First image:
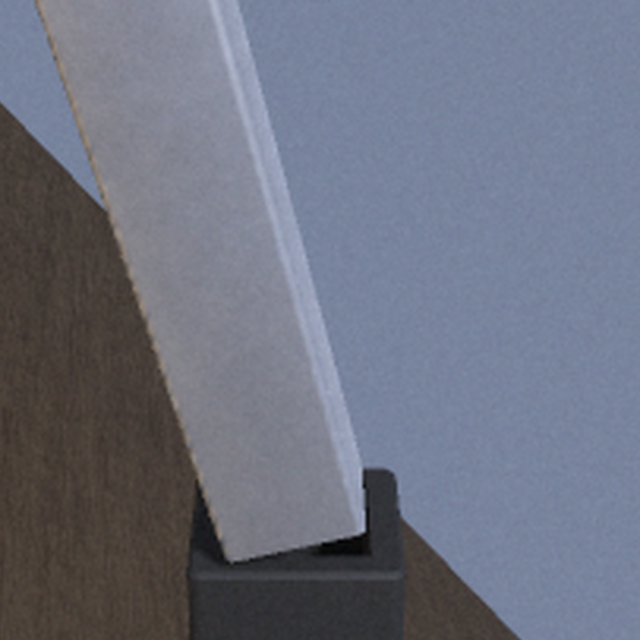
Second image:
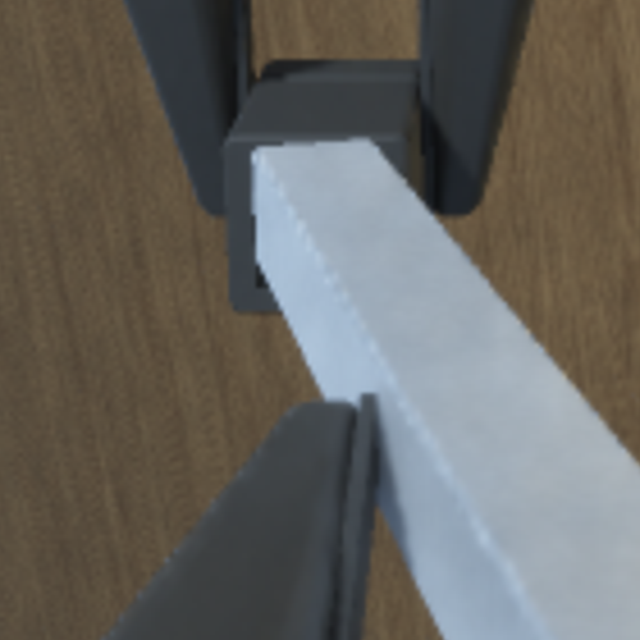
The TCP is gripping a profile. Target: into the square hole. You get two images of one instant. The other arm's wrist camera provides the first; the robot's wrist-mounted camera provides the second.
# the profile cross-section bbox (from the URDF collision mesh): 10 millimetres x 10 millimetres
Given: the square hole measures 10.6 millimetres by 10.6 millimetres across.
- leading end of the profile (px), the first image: (294,509)
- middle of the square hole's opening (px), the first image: (296,517)
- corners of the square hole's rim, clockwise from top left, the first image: (226,480), (366,480), (371,556), (220,556)
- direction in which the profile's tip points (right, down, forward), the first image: [0.25, 0.79, 0.56]
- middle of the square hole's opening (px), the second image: (318,226)
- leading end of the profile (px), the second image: (316,203)
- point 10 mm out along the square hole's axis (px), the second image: (307,263)
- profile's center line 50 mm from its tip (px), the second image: (451,413)
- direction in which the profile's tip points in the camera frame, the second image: [-0.24, -0.26, 0.94]
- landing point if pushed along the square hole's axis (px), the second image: (318,195)
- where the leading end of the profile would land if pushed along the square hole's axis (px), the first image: (294,536)
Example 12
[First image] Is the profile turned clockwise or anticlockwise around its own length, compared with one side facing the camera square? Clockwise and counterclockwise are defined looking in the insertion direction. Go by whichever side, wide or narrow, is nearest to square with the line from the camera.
clockwise
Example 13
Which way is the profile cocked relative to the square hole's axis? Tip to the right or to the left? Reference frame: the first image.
right
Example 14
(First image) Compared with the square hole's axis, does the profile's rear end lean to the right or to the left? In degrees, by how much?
left, 14 degrees
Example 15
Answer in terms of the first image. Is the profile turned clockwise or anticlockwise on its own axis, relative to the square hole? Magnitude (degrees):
0 degrees
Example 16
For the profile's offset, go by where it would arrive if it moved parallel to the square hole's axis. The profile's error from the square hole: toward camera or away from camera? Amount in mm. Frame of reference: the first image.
Toward camera, 2.7 mm.
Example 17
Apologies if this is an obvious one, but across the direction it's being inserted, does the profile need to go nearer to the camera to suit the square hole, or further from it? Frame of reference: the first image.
further
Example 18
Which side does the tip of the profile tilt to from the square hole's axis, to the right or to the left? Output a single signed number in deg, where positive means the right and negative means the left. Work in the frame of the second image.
-13
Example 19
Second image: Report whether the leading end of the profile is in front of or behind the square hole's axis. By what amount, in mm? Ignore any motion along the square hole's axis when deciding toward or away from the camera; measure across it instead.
in front, 2.5 mm
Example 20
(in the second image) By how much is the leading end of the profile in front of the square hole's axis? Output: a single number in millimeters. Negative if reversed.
2.5
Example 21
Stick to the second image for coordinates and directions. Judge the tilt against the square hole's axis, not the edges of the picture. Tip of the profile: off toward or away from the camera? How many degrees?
Away, 5°
